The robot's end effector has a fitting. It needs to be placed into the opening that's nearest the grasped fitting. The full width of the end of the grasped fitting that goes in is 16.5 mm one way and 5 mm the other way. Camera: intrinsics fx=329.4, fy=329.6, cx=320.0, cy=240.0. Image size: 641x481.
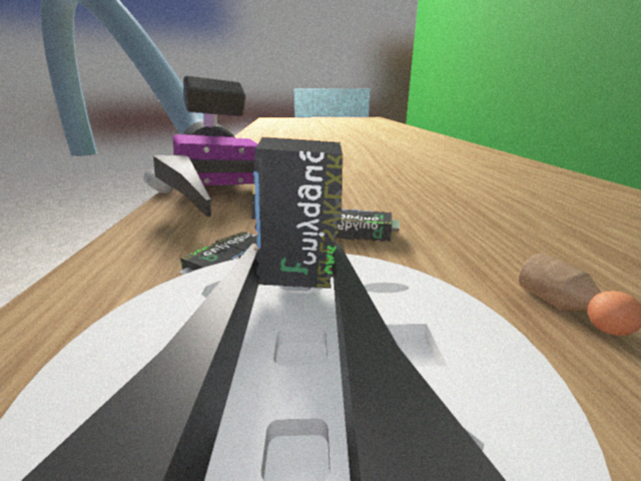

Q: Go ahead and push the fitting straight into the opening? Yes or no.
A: No. Tilt the fitting's upper end 4 degrees to the left and 8 degrees away from the viewer, pivoting on its tip. Move the fitting 3 mm to the right. Then slide it straight in.
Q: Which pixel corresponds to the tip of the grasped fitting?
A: (295, 286)
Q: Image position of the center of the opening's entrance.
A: (303, 288)
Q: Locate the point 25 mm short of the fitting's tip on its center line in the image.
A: (297, 231)
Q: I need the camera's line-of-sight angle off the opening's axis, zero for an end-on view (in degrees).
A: 58
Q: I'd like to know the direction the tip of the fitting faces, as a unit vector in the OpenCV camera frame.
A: [-0.07, 0.85, 0.53]
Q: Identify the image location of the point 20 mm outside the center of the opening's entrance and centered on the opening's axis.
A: (302, 242)
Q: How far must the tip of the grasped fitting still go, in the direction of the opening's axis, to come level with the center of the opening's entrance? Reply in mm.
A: 1 mm
